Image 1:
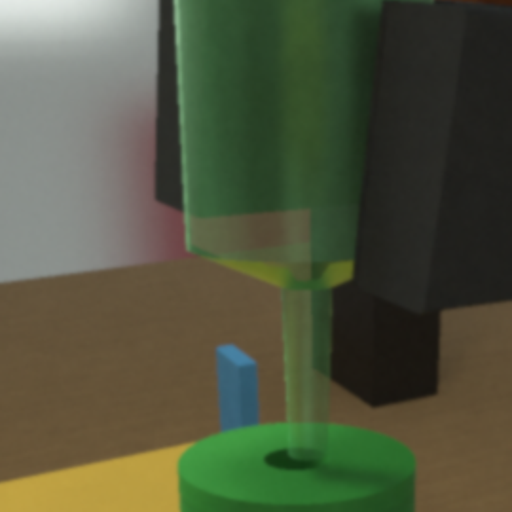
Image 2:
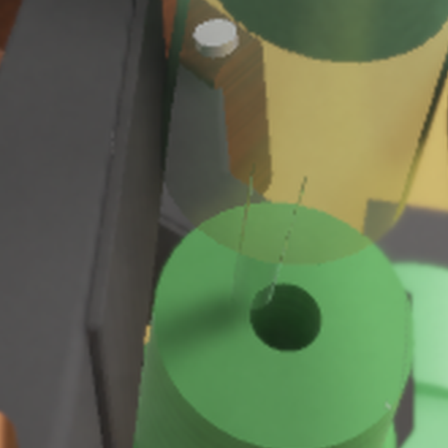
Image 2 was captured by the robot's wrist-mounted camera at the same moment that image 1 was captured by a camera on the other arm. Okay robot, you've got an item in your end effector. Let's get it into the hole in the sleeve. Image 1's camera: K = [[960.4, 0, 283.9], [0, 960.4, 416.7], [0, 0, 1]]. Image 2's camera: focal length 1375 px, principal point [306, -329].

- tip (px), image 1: [308, 453]
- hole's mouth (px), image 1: [296, 458]
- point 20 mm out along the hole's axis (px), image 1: [292, 204]
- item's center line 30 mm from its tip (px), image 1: [304, 37]
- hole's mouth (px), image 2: [285, 316]
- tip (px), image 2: [251, 290]
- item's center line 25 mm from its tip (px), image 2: [307, 53]
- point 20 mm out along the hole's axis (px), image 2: [333, 136]
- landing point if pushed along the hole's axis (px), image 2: [249, 301]
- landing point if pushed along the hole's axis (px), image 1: [308, 470]
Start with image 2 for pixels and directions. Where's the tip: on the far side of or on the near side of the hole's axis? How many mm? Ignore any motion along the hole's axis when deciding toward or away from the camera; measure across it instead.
far side, 0.3 mm
